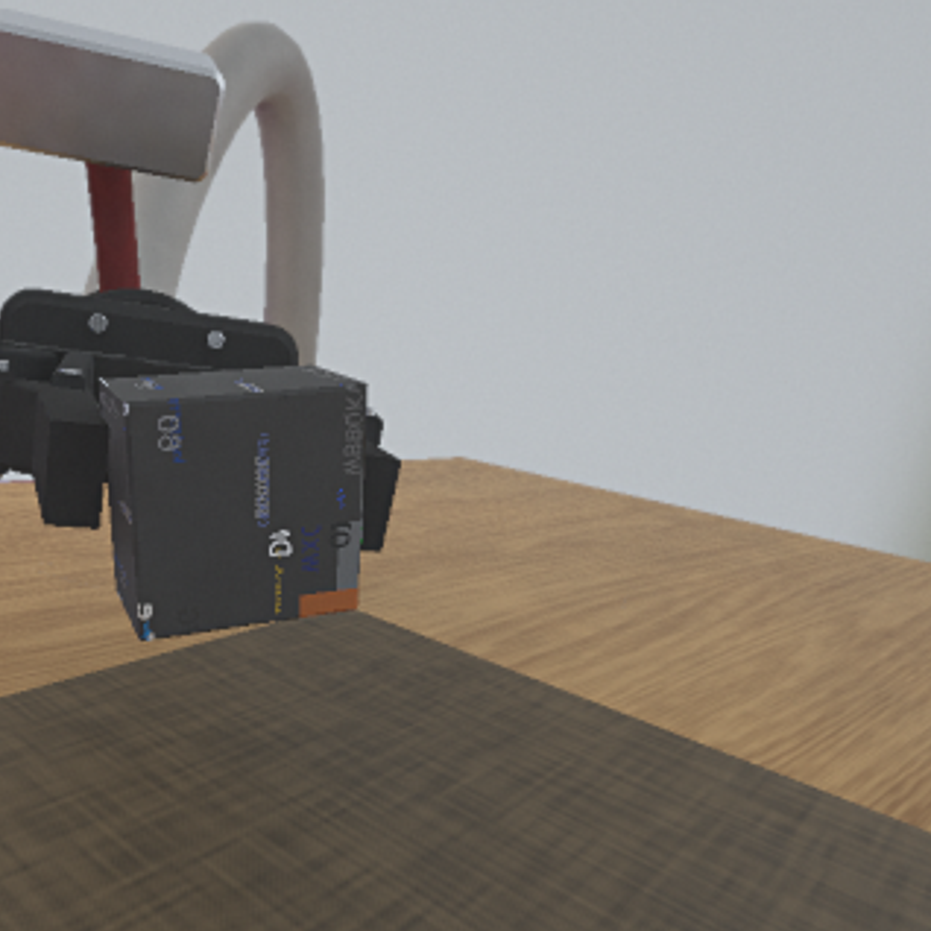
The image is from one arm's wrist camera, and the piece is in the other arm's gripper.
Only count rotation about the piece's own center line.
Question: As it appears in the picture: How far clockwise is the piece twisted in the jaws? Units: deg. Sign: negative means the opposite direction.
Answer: -10
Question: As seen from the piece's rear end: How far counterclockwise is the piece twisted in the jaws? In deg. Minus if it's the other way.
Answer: -10
